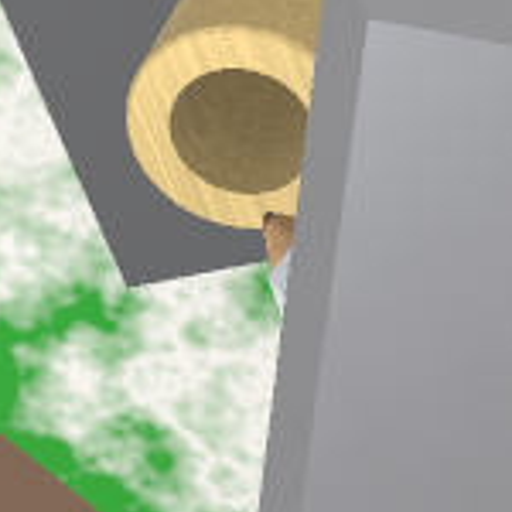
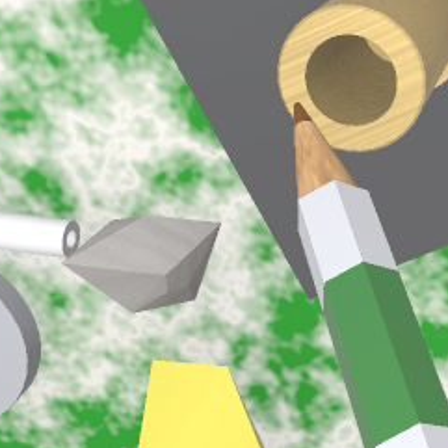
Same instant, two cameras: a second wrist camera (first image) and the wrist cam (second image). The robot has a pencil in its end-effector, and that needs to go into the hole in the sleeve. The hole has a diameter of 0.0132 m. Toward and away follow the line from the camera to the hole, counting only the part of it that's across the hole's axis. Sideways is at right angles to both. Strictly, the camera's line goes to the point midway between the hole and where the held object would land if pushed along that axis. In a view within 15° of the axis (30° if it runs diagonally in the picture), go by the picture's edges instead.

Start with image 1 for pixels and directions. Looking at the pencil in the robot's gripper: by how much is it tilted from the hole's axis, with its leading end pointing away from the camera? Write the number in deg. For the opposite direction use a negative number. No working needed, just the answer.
30
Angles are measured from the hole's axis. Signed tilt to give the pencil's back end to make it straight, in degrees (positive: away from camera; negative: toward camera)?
+30°
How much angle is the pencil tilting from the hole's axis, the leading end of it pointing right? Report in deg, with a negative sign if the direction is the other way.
-17
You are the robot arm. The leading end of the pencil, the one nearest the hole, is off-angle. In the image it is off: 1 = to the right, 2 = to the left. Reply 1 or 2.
2
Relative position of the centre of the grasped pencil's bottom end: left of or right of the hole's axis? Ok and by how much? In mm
Right, 5.1 mm
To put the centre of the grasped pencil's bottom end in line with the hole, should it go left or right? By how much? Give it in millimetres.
Left, 5.1 mm
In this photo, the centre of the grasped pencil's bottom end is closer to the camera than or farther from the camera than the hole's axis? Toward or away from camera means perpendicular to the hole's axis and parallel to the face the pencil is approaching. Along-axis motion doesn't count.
Farther
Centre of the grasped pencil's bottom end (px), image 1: (267, 217)
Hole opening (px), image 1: (242, 132)
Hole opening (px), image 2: (351, 81)
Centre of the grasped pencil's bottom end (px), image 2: (297, 105)
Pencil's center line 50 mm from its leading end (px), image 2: (390, 379)
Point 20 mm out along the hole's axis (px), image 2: (316, 119)
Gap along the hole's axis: 1.4 mm
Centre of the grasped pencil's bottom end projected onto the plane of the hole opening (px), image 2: (299, 102)
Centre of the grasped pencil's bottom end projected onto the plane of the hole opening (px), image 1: (271, 208)
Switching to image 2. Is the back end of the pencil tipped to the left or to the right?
right
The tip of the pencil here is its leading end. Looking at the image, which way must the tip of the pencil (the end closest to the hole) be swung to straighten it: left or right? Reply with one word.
right
